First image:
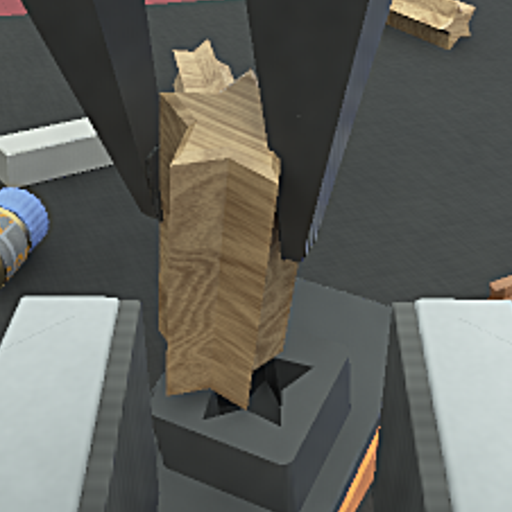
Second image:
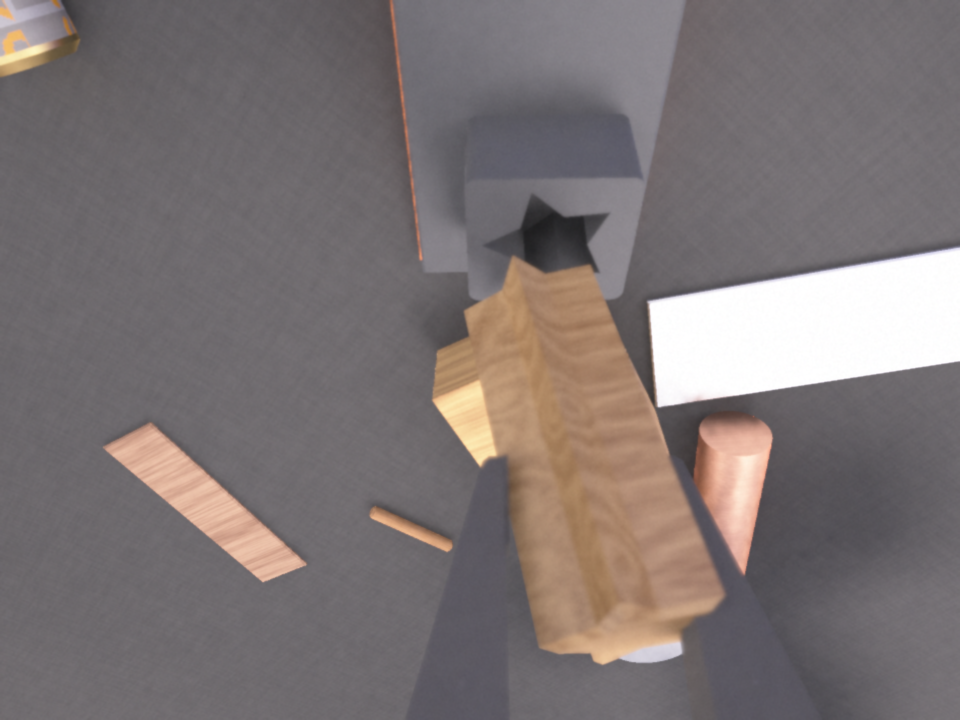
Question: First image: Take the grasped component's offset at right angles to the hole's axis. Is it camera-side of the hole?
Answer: Yes.
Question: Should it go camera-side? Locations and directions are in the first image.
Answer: No.
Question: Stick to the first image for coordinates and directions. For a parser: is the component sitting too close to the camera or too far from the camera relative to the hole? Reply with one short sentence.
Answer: It is too close to the camera.
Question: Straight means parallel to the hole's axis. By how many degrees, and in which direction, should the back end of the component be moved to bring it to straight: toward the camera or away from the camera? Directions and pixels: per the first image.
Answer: 6°, away from the camera
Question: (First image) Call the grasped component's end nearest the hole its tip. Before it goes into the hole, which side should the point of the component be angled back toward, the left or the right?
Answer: It should be angled back toward the right.
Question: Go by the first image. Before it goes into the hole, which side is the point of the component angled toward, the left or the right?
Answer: It's angled toward the left.
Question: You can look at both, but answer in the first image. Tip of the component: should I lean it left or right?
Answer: Right.
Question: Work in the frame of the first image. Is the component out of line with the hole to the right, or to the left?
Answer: left
